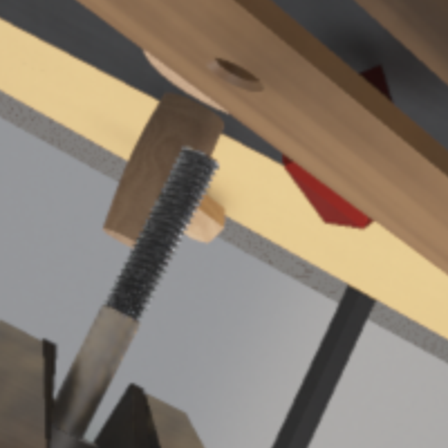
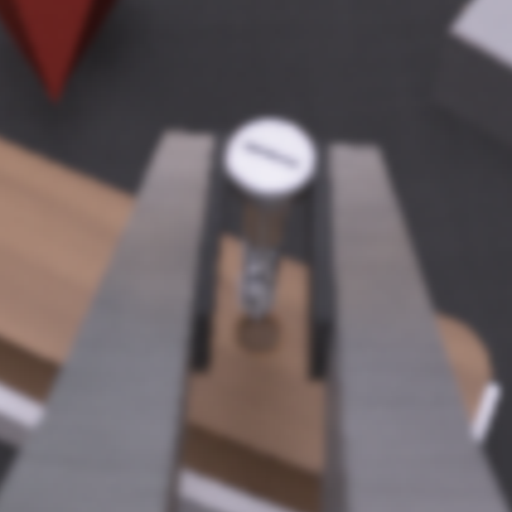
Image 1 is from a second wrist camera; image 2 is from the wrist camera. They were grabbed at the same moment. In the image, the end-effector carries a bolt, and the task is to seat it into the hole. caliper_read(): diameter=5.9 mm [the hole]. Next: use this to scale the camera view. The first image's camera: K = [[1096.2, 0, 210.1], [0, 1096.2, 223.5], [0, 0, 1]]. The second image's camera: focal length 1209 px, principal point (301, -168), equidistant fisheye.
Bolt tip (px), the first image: (201, 155)
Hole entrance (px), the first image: (234, 74)
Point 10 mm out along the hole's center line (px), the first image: (196, 149)
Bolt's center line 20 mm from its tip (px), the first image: (123, 310)
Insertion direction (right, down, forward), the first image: [0.44, -0.88, 0.18]
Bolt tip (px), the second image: (256, 300)
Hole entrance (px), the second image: (260, 332)
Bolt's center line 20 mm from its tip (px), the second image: (263, 233)
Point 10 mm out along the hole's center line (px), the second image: (263, 304)
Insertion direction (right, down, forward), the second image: [-0.07, 0.73, 0.68]
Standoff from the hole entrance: 10 mm
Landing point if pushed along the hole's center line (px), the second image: (253, 329)
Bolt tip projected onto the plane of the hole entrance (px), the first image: (240, 79)
